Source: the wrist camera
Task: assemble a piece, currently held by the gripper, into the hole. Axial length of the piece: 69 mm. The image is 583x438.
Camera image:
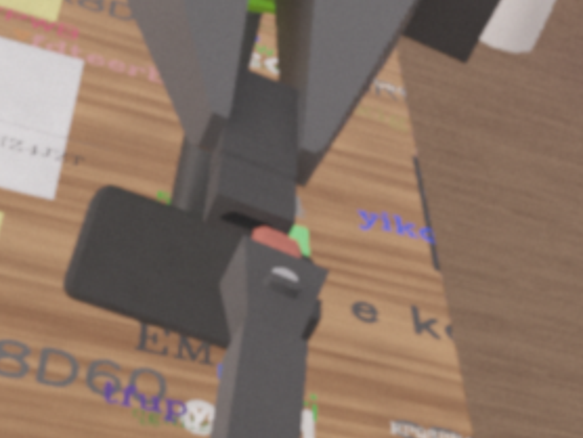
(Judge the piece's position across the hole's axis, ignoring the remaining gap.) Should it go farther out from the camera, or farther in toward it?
Farther in toward the camera, 1.2 mm.
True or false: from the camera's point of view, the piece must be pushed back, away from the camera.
False
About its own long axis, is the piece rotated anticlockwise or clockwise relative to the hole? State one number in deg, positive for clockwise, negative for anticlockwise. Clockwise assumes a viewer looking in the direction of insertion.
1
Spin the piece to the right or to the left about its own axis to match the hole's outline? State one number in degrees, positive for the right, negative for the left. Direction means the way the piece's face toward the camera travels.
-1
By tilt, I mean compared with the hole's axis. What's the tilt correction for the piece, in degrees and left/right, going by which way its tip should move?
3° left
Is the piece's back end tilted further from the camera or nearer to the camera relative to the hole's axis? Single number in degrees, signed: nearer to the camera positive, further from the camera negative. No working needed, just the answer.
0
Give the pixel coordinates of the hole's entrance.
(249, 223)
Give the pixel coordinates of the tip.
(279, 236)
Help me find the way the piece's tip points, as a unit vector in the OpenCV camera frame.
[-0.01, -0.65, 0.76]
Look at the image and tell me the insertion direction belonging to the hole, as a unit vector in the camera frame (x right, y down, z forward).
[-0.05, -0.66, 0.75]
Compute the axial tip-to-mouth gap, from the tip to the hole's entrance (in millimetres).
0.9
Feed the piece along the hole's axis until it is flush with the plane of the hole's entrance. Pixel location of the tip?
(279, 232)
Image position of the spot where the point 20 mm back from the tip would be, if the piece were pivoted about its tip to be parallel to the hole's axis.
(276, 324)
